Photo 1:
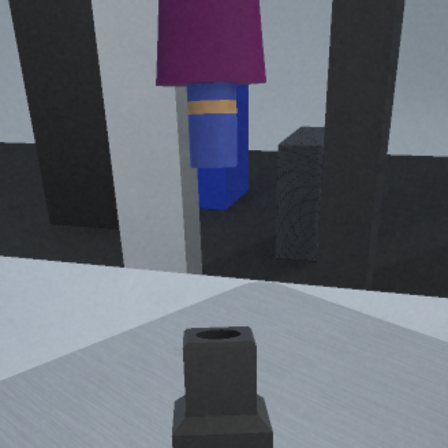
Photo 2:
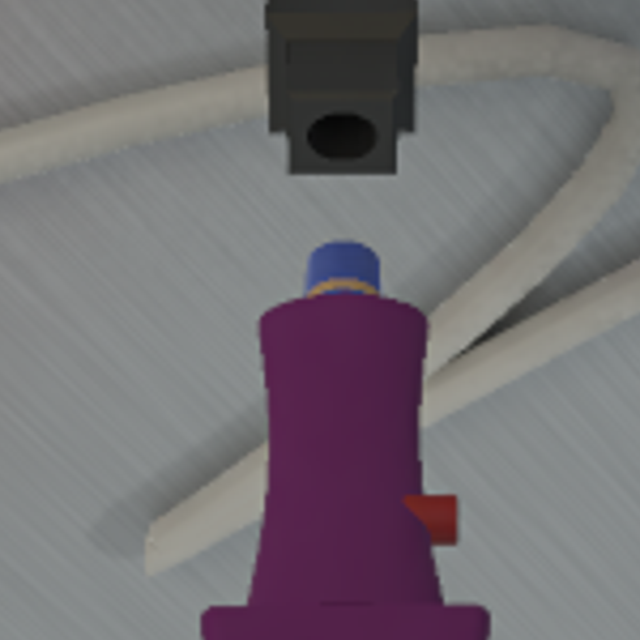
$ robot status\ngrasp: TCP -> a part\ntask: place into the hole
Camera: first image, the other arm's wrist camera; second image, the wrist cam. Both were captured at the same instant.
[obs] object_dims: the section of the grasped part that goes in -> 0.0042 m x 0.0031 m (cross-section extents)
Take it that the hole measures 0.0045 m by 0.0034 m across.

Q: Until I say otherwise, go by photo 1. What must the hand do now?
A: It's lined up and straight, so guide it straight in.
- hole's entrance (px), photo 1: [218, 334]
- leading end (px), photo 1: [213, 167]
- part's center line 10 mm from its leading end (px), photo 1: [209, 35]
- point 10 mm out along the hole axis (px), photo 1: [215, 230]
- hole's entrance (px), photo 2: [342, 136]
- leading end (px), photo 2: [343, 263]
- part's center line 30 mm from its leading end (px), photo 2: [345, 614]
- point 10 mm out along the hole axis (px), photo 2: [342, 215]
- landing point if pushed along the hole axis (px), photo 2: [342, 136]
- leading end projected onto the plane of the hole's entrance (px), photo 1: [218, 334]
